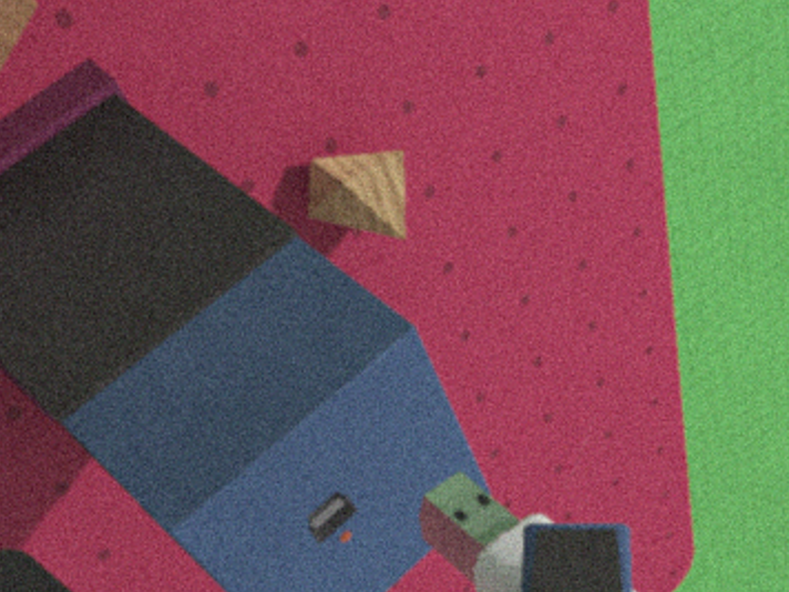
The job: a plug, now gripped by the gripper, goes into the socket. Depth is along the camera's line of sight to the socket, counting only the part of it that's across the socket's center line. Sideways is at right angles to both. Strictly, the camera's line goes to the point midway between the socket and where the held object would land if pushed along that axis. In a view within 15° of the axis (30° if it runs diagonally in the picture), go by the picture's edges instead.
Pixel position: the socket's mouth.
(330, 516)
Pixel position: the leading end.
(443, 501)
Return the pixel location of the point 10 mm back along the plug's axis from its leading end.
(497, 547)
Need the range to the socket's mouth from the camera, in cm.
19.4 cm
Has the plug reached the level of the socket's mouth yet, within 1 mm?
No
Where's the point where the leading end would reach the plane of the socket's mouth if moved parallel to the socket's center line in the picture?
(261, 345)
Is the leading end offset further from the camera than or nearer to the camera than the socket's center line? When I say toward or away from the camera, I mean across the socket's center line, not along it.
Nearer
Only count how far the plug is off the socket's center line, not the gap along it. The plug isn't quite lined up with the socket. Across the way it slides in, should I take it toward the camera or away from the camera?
away
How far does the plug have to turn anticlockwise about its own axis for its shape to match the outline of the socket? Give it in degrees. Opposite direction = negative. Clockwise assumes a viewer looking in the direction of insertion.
13
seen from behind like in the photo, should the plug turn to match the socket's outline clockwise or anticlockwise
anticlockwise
